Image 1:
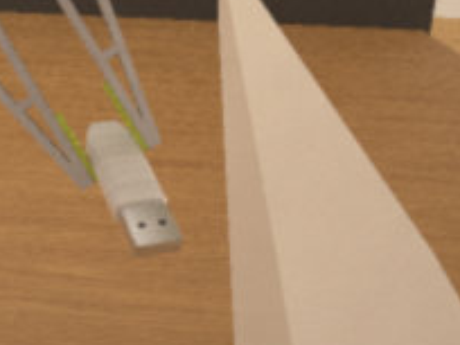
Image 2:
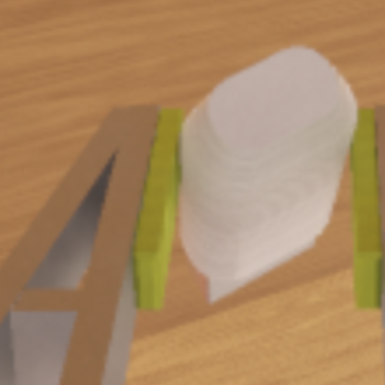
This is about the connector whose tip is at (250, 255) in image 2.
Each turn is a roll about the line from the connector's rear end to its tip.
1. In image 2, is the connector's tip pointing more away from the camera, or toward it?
Away
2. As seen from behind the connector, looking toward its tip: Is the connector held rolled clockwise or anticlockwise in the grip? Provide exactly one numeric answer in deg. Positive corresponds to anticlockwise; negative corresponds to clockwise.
31
